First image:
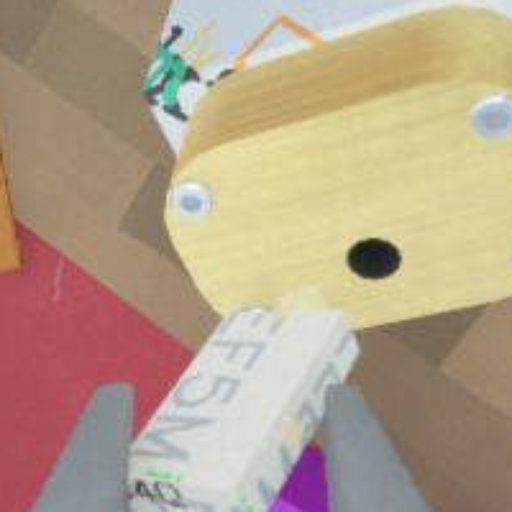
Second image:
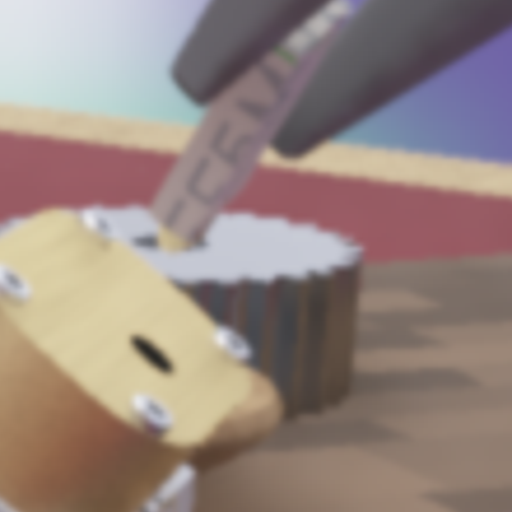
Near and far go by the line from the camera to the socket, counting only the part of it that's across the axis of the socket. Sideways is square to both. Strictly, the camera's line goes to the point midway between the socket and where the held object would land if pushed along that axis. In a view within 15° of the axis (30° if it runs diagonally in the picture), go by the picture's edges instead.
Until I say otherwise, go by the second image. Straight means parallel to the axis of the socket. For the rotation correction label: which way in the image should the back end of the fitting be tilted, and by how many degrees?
Right, 9°
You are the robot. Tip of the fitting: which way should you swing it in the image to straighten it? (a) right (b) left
b
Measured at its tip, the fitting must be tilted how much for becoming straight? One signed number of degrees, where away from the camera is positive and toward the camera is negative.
-17°
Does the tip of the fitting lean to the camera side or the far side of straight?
It leans to the far side, by 17°.
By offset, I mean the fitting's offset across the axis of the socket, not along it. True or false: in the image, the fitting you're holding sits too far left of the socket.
True
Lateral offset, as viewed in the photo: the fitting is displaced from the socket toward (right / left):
Left
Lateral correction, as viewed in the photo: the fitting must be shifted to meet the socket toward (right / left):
Right
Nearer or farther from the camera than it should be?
nearer
